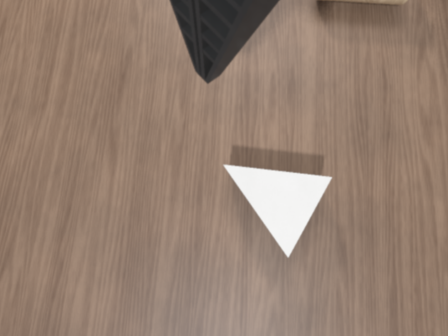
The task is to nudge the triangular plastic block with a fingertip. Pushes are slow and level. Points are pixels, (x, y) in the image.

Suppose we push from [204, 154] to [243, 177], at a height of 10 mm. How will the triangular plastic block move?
It slides along with almost no turn.
